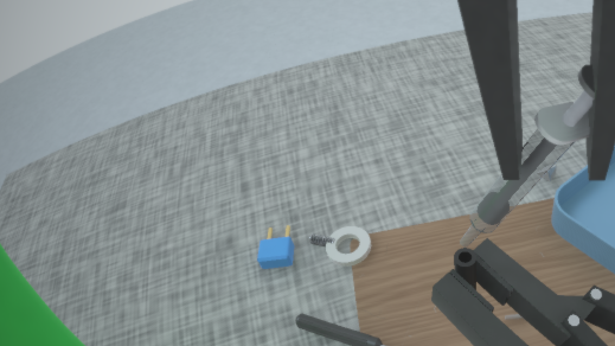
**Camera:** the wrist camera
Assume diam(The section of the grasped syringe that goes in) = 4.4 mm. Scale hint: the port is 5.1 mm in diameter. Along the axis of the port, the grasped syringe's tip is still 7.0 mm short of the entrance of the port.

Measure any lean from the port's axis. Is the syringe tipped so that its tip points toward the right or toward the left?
Its tip points toward the left.
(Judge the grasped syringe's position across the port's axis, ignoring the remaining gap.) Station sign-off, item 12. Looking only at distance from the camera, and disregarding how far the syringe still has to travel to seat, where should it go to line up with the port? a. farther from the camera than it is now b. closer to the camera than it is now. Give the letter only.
b
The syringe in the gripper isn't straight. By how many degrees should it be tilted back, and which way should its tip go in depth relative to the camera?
9°, tip toward the camera
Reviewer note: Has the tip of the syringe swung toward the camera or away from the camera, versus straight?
The tip has swung 9° away from the camera.
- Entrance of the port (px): (465, 257)
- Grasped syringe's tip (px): (464, 243)
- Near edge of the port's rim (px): (465, 262)
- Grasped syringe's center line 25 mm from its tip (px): (492, 209)
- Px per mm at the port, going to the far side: 2.2
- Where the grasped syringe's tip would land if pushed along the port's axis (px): (464, 254)
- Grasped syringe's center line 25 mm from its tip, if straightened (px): (463, 197)
